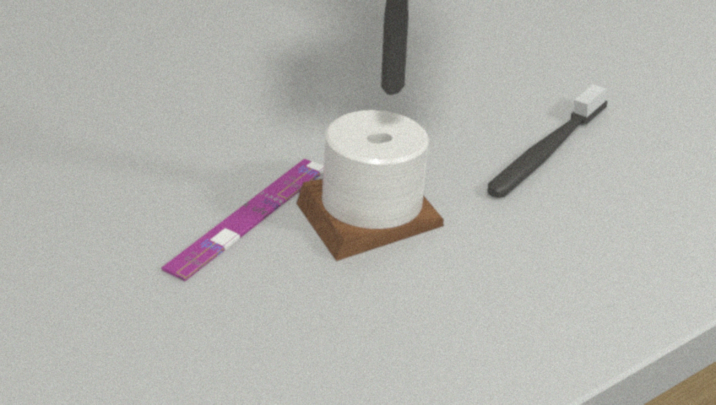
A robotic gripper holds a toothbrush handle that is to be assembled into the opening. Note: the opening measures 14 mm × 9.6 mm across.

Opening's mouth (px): (379,138)
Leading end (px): (392,91)
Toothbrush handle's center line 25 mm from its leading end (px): (394,50)
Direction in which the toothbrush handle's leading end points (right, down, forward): [-0.03, 0.79, 0.62]
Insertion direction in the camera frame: [-0.06, 0.83, 0.55]
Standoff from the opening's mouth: 28.1 mm
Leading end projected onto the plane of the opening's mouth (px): (388,138)
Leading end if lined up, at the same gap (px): (383,91)

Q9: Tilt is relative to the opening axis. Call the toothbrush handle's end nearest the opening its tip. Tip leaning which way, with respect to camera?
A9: Away from the camera.

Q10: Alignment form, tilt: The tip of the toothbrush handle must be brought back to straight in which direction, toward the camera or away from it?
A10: The tip must be brought back 4.8° toward the camera.

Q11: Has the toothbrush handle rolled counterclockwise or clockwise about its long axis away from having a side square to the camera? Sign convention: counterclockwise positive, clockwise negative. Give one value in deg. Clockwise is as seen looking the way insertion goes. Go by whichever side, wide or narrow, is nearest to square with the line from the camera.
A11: 29.3

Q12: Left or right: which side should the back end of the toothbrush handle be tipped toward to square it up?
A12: Right
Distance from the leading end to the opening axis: 4.9 mm
